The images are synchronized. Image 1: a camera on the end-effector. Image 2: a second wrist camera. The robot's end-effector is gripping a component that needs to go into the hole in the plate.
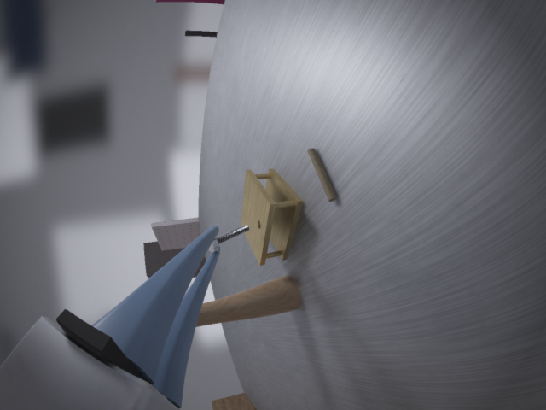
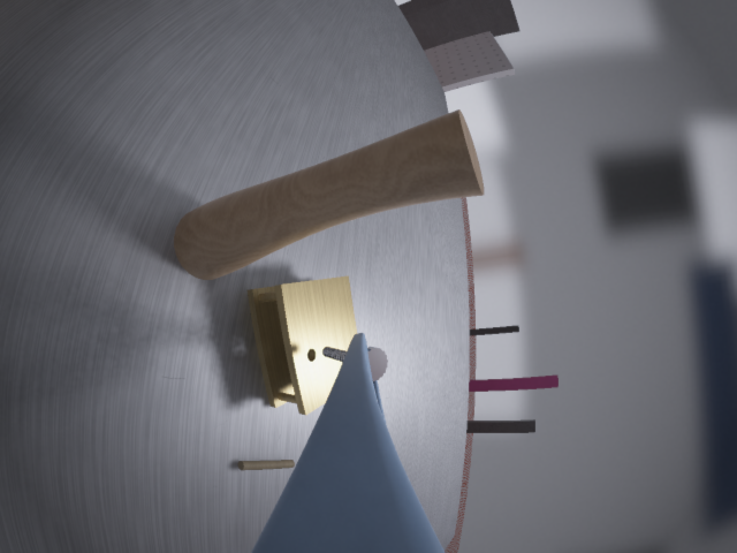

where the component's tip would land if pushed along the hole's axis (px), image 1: [258, 225]

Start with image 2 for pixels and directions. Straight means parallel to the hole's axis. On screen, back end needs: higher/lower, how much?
Higher, 8°

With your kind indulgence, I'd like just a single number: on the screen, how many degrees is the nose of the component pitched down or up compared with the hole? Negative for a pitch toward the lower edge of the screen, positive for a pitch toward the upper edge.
+8°
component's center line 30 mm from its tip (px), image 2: [362, 361]
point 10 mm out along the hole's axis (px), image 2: [326, 355]
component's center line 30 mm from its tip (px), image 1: [218, 240]
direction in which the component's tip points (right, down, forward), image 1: [0.70, -0.27, 0.65]
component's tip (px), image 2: [326, 351]
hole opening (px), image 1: [259, 224]
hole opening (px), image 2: [311, 355]

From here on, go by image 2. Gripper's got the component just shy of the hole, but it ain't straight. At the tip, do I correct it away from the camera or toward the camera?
Toward

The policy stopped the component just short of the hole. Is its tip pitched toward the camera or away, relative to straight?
Its tip is pitched away from the camera.
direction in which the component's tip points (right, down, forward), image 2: [-0.63, 0.06, 0.77]

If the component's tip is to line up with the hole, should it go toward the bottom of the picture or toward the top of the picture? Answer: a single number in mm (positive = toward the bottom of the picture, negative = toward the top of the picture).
2.2

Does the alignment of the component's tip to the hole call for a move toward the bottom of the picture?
yes
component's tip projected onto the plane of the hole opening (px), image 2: [312, 351]
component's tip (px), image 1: [247, 227]

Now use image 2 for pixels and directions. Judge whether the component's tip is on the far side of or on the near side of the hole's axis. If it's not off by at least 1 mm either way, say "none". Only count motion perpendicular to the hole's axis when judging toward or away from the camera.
none
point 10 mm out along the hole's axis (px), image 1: [248, 226]

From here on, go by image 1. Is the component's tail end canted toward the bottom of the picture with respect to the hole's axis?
yes

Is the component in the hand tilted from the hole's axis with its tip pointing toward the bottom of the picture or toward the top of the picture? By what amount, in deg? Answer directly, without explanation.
up, 13°
